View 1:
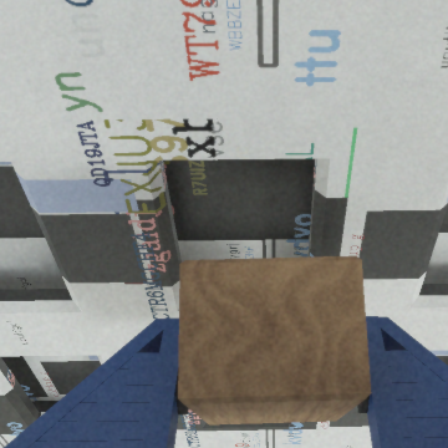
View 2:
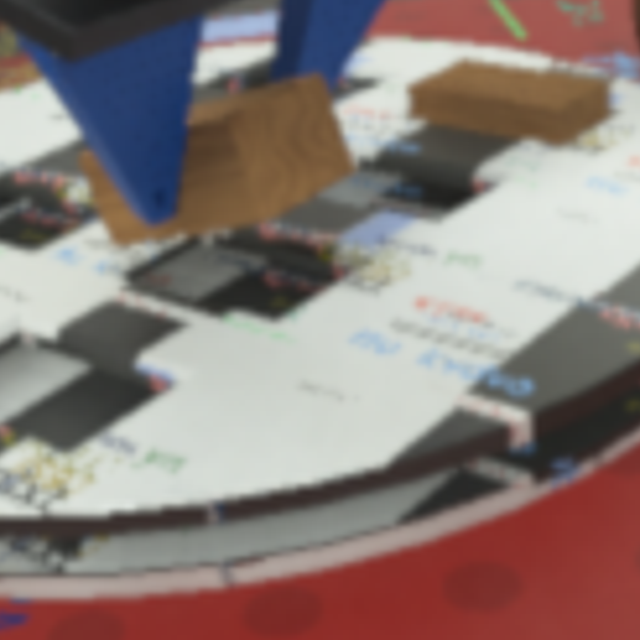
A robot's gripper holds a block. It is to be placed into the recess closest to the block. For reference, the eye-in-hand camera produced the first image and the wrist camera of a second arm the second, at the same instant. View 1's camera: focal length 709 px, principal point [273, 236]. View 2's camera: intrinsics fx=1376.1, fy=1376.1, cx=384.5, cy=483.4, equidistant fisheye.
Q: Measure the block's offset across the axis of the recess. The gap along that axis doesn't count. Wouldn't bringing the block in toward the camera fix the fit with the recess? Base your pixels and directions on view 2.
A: No
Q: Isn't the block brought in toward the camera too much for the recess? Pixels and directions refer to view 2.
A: Yes
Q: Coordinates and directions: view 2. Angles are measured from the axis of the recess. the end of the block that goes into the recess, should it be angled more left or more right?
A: left
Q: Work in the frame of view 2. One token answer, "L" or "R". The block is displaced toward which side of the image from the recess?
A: R
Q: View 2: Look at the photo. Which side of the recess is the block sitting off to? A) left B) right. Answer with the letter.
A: B
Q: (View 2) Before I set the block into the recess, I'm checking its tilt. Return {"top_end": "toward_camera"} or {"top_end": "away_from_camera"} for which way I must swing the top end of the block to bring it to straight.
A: {"top_end": "toward_camera"}
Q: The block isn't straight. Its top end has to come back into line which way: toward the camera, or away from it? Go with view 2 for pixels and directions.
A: toward
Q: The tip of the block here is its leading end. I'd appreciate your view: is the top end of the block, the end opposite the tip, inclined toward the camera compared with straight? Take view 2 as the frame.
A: No
